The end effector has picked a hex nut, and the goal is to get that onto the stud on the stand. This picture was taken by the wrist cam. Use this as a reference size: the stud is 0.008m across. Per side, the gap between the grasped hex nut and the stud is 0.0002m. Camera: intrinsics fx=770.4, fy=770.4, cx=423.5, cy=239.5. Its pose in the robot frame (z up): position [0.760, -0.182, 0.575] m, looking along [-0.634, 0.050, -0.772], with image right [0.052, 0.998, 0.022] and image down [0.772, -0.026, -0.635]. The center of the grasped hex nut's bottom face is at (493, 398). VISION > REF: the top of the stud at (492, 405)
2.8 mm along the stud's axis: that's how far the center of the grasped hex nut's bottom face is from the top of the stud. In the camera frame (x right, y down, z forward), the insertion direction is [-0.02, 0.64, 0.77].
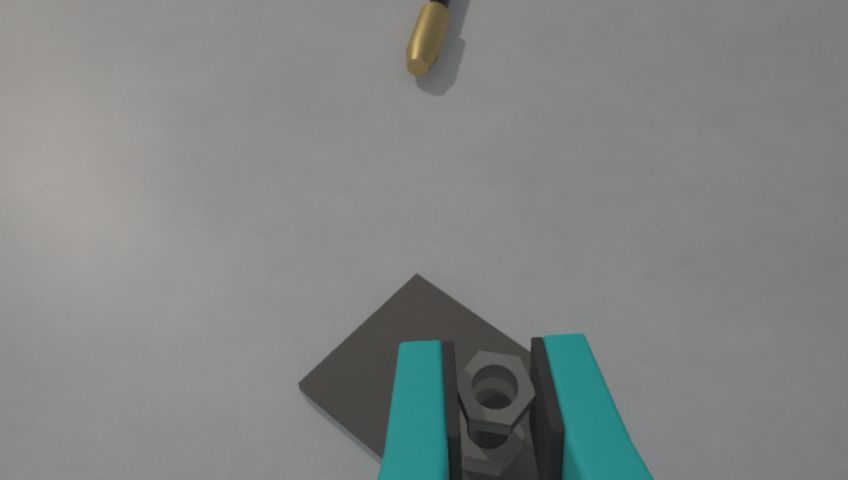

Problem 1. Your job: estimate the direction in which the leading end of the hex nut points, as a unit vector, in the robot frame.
[-0.16, 0.07, -0.98]
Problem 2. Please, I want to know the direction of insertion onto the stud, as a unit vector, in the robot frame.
[0.00, 0.00, -1.00]
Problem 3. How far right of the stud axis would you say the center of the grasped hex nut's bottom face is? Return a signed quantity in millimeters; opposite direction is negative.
-0.1
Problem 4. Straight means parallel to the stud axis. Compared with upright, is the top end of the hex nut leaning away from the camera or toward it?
toward
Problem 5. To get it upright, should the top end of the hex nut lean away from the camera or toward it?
away
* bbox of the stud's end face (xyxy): [472, 387, 512, 424]
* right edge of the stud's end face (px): (512, 410)
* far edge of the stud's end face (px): (495, 388)
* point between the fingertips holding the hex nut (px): (492, 383)
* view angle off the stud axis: 28.0°
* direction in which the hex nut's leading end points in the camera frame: [0.04, 0.50, 0.87]
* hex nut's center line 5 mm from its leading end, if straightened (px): (495, 385)
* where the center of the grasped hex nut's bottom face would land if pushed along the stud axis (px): (492, 405)
